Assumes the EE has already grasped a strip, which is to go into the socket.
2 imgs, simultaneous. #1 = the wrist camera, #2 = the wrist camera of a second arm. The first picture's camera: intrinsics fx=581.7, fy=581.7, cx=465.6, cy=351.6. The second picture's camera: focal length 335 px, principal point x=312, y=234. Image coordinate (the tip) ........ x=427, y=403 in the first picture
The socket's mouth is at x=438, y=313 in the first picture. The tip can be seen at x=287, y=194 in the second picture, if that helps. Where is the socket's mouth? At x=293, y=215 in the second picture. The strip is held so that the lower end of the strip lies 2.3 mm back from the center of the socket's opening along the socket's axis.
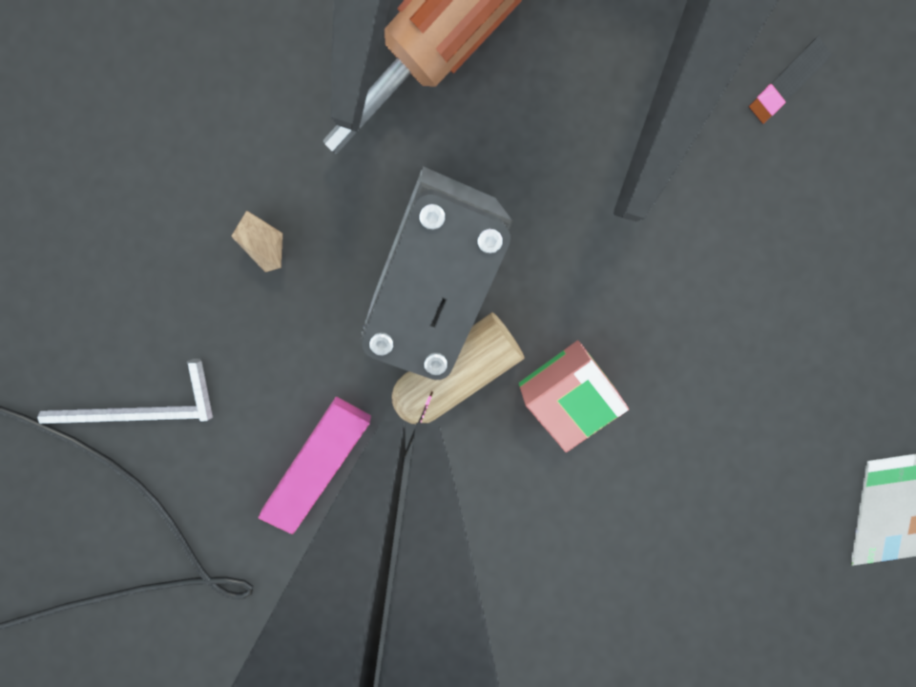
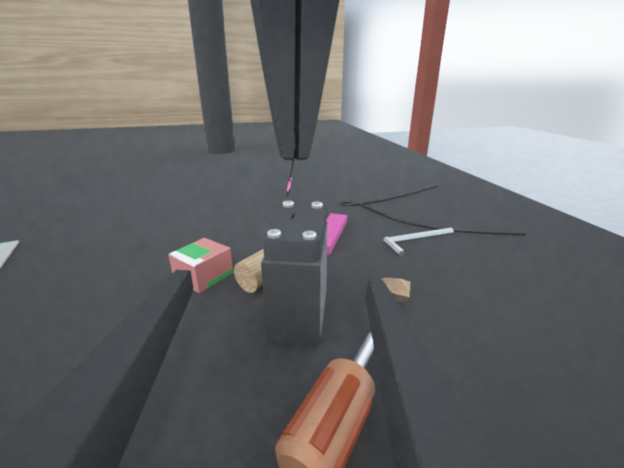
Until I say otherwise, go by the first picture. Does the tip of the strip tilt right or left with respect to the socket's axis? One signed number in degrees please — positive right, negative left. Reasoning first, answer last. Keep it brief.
Tip at x=427, y=403
30 mm back along its center line: x=406, y=450
If it were straight, that would be at x=427, y=457
The difference has a component of 20.5 px left
At about 3.93 px/mm, that's 20.5 / 3.93 = 5.2 mm
Its tail end leans asin(5.2 / 30) = 10° that way, so its tip points right
Answer: 10
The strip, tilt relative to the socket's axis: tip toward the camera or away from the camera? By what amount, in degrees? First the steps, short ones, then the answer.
Tip at x=427, y=403
30 mm back along its center line: x=406, y=450
If it were straight, that would be at x=427, y=457
The difference has a component of 6.4 px toward the camera
At about 3.36 px/mm, that's 6.4 / 3.36 = 1.9 mm
Its tail end leans asin(1.9 / 30) = 4° that way, so its tip points away from the camera
Answer: away, 4°
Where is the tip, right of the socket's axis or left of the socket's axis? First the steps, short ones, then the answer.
Tip at x=427, y=403, socket at x=438, y=313
Gap along the axis ≈ 2.3 mm
Pushed straight in, it lands at x=427, y=400
Its miss has a component of 11.1 px left
Scale that way ≈ 3.36 px/mm
Offset = 11.1 / 3.36 = 3.3 mm
Answer: left
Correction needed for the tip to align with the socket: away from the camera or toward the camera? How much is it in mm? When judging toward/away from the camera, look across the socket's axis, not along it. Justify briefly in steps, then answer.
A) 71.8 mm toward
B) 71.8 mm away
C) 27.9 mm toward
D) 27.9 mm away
The first picture: tip at x=427, y=403, socket at x=438, y=313
The second picture: tip at x=287, y=194, socket at x=293, y=215
Let g be the gap along the axis, d the offset away from the first picture's camera, and s the offset to the right in the first picture
s ≈ -3.3 mm
In the first picture it looks 27.2 mm out along the axis: 0.32 g + 0.95 d + 0.03 s = 27.2
In the second picture it looks 13.1 mm out along the axis: 0.92 g + 0.38 d - 0.08 s = 13.1
Solving: g = 2.4 mm, d = 27.9 mm
Answer: C
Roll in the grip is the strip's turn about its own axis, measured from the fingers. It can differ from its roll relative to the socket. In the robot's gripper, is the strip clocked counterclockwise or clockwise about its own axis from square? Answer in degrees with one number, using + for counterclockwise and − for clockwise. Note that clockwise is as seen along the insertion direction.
-18
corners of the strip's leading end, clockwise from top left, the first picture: x=431, y=390, x=433, y=391, x=424, y=416, x=421, y=415
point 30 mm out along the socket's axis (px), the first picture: x=439, y=352
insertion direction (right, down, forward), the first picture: [-0.05, -0.38, 0.92]
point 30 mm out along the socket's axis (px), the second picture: x=291, y=161
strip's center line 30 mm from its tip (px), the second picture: x=295, y=146
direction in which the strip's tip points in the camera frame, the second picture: [-0.18, 0.88, 0.44]
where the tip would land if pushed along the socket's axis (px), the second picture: x=287, y=198
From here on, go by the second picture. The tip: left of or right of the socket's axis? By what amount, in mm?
left, 2.6 mm
